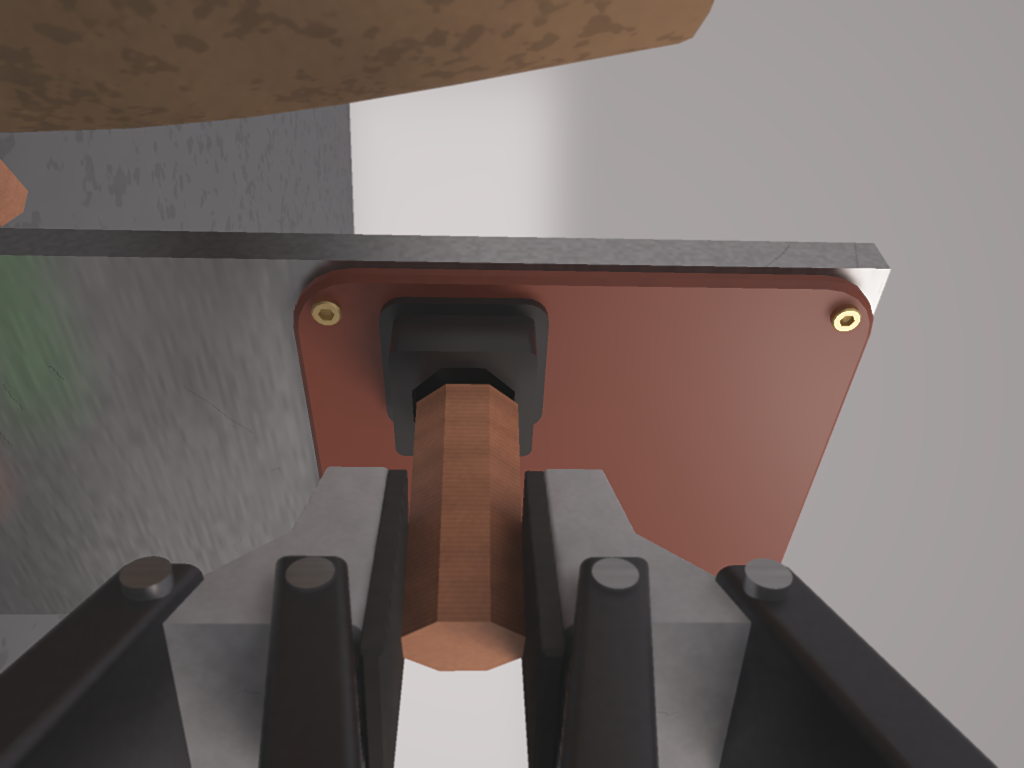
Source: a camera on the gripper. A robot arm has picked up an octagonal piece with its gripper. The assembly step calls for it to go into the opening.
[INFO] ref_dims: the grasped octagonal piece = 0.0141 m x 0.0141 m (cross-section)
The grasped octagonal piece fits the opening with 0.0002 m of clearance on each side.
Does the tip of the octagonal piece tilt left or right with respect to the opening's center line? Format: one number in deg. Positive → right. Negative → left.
0
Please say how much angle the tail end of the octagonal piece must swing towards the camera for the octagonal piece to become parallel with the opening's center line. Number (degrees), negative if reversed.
9
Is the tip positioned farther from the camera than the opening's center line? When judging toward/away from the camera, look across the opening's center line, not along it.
Yes
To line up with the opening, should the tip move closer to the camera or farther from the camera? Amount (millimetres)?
Closer, 0.6 mm
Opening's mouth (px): (463, 406)
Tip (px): (467, 416)
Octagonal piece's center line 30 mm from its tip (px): (463, 614)
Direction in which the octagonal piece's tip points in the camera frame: [-0.03, -0.77, 0.64]
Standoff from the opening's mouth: 1.2 mm
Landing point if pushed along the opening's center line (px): (467, 410)
